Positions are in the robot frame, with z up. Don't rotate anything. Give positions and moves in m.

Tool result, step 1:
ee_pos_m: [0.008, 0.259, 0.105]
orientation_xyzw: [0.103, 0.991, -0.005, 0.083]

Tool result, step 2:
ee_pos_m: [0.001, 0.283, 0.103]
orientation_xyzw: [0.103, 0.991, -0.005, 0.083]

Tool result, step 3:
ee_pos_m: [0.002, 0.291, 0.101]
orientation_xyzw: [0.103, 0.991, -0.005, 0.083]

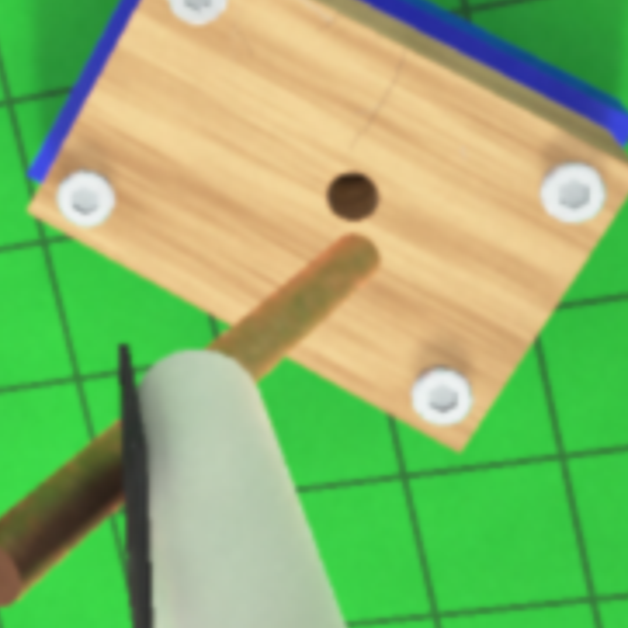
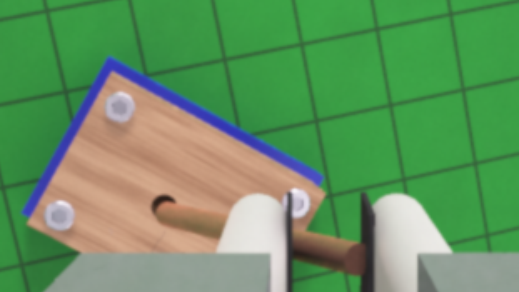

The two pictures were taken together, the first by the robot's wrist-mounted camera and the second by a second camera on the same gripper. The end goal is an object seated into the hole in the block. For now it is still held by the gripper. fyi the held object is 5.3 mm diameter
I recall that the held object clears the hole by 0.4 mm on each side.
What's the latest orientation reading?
[0.103, 0.991, -0.005, 0.083]
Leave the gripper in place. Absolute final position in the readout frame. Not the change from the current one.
[0.002, 0.291, 0.101]
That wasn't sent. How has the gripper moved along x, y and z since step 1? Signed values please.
[-0.006, 0.032, -0.004]
